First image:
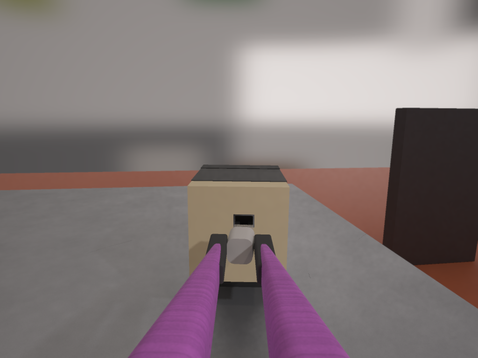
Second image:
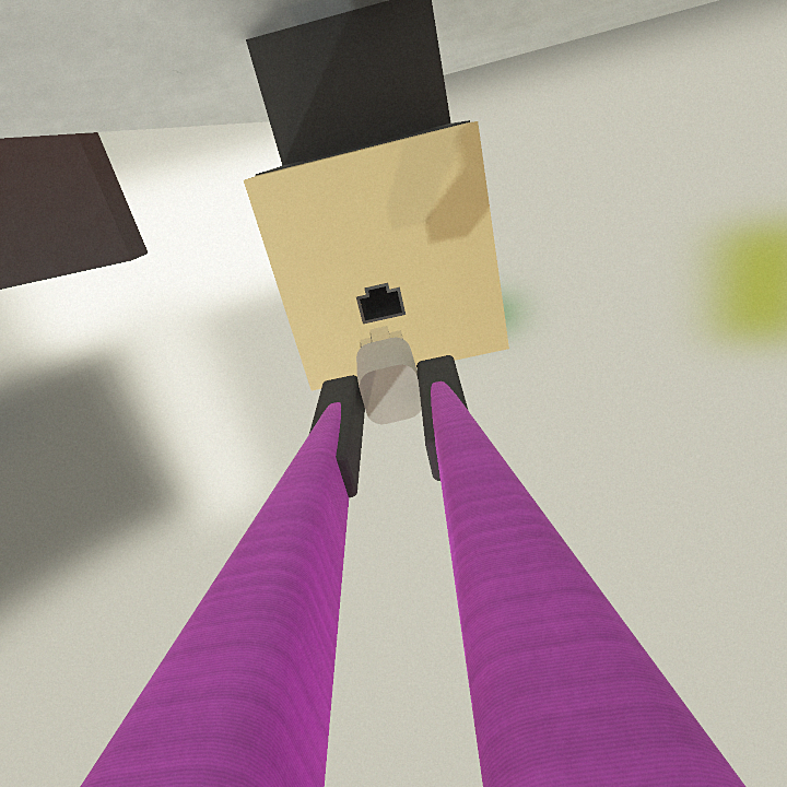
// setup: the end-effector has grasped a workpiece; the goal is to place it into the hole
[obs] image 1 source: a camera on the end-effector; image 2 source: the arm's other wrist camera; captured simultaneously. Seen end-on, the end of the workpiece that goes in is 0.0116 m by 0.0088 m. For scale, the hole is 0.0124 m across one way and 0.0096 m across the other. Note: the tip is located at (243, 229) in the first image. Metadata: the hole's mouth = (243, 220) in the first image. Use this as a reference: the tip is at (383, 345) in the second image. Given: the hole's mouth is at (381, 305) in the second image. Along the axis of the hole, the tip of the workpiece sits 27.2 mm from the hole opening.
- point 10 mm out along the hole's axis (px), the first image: (243, 225)
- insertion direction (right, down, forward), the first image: [0.02, -0.19, 0.98]
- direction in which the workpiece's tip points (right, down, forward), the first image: [0.08, -0.19, 0.98]
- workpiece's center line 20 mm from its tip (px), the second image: (387, 373)
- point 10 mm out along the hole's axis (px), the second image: (380, 315)
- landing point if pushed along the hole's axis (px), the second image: (383, 315)
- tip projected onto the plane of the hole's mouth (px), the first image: (244, 216)
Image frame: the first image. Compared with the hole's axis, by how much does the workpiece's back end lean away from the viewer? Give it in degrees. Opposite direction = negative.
0
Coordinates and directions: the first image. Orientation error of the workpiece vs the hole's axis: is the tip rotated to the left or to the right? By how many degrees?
right, 3°
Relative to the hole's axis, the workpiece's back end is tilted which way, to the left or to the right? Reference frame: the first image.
left
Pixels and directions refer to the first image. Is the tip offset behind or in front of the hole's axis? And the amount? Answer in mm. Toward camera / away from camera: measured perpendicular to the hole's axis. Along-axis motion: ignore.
in front, 3.4 mm
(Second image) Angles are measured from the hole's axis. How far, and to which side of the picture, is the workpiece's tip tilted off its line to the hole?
3° to the left
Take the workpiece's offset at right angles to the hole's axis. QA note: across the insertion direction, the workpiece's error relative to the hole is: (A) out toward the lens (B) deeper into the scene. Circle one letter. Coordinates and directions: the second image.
B
